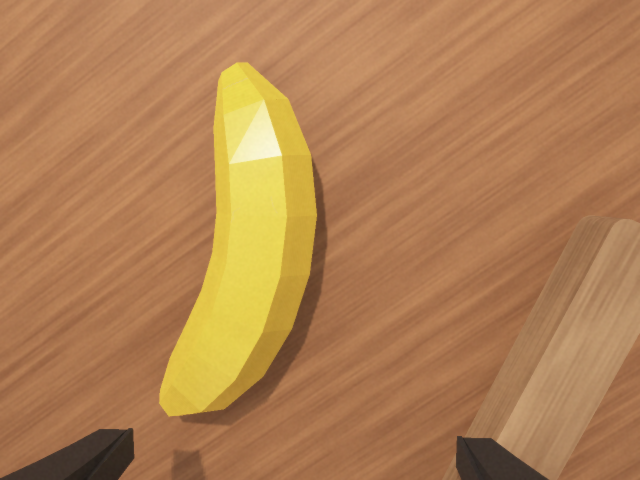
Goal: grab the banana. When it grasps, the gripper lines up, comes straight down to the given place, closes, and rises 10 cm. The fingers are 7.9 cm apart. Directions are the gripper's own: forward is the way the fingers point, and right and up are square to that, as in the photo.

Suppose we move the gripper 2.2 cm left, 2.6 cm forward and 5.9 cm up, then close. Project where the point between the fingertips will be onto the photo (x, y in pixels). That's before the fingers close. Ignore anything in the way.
[227, 203]

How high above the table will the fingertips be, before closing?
0.8 cm

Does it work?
Yes.
